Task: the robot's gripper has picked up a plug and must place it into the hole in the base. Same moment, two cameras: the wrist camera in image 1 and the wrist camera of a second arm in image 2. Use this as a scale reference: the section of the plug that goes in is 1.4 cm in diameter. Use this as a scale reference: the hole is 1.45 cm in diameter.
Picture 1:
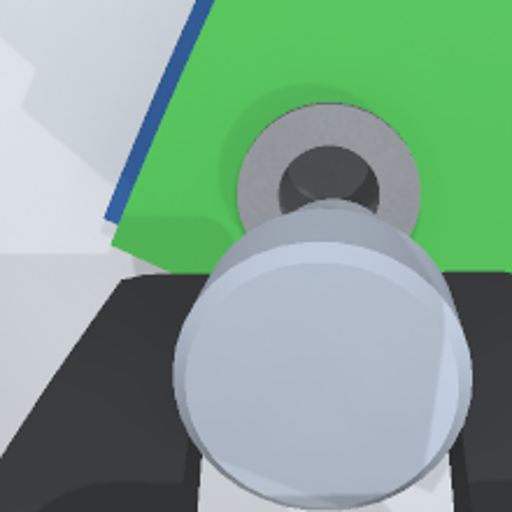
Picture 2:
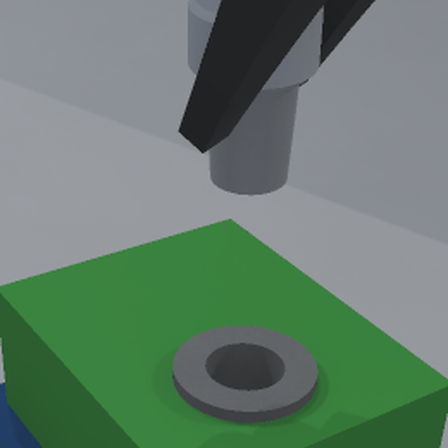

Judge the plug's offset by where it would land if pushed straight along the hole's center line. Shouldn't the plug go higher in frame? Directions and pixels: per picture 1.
No
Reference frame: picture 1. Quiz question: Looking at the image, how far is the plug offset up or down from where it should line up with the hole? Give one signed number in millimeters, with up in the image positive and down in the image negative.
+1.7 mm
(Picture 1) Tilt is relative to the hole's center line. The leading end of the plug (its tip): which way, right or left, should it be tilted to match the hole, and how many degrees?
Left, 2°
